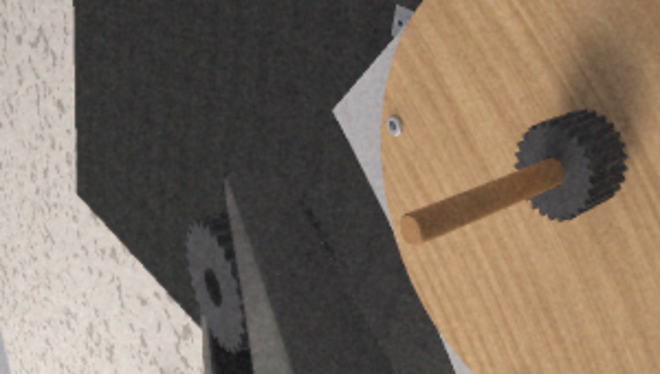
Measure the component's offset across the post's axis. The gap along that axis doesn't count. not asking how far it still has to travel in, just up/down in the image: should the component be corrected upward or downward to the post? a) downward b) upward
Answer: a

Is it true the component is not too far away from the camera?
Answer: No

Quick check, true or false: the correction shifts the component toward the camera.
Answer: True

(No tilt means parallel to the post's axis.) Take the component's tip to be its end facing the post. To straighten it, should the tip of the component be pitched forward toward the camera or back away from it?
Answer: The tip should be pitched back away from the camera.
